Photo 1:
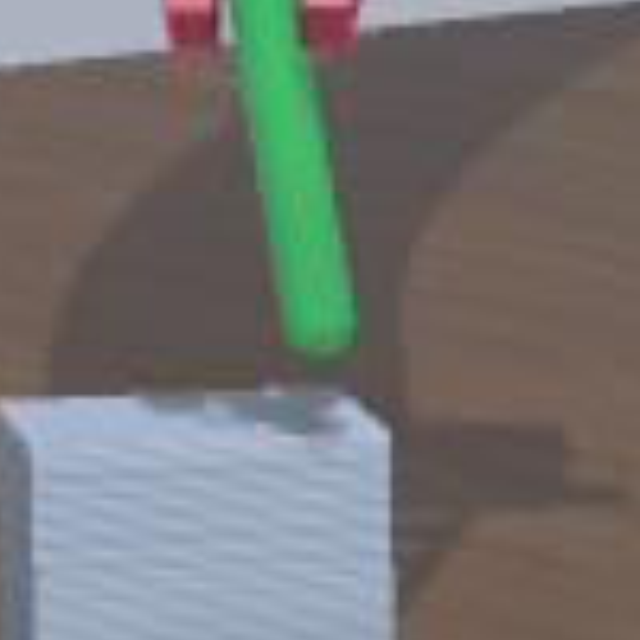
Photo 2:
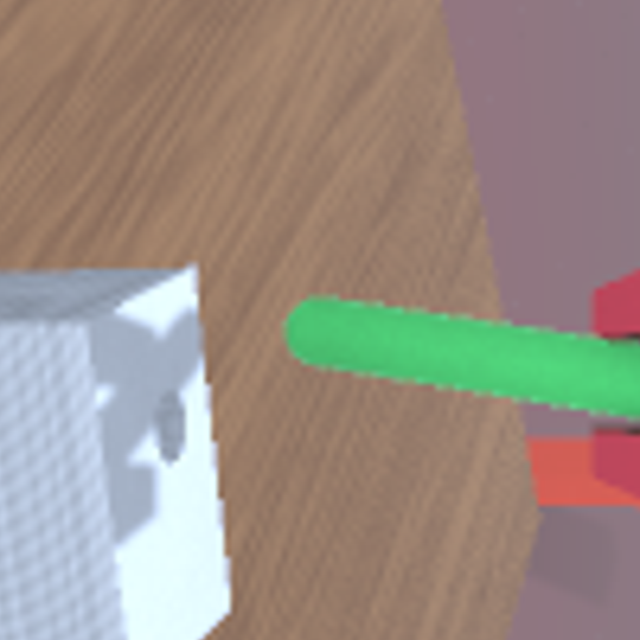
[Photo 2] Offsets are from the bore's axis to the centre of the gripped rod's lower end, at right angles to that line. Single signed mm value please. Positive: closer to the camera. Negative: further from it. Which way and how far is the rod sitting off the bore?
-9.1
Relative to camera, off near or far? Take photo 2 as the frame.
Far
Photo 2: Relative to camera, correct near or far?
Near
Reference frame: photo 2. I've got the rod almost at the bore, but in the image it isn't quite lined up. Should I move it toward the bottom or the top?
bottom
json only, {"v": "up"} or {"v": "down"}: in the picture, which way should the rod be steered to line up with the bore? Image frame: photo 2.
{"v": "down"}
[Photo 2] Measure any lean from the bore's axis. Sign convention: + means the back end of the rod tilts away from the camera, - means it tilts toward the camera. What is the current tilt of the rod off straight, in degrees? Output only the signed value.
-4
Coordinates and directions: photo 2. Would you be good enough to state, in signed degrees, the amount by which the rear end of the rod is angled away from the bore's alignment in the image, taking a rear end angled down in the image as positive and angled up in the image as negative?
+9°
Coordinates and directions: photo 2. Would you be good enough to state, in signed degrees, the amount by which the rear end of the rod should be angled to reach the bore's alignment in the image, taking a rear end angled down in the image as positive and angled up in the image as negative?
-9°
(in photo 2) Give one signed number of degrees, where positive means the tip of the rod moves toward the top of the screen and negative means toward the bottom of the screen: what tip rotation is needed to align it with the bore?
-9
